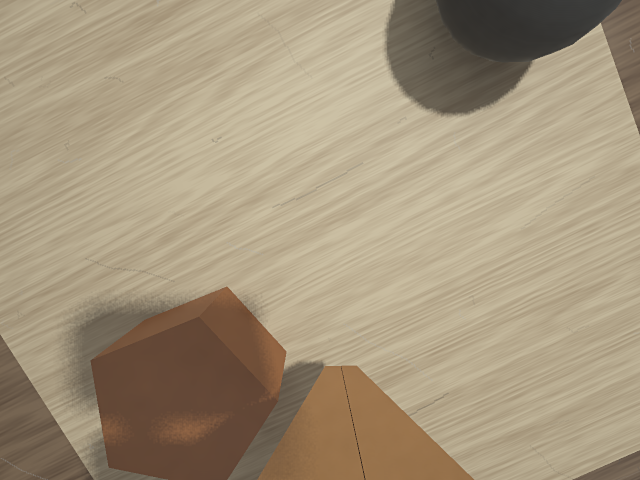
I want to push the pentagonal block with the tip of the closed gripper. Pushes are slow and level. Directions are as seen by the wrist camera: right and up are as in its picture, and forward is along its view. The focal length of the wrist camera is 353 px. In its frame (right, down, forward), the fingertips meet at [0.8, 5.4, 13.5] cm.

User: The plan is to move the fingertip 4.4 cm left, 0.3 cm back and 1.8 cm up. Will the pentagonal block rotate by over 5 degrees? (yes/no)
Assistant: yes
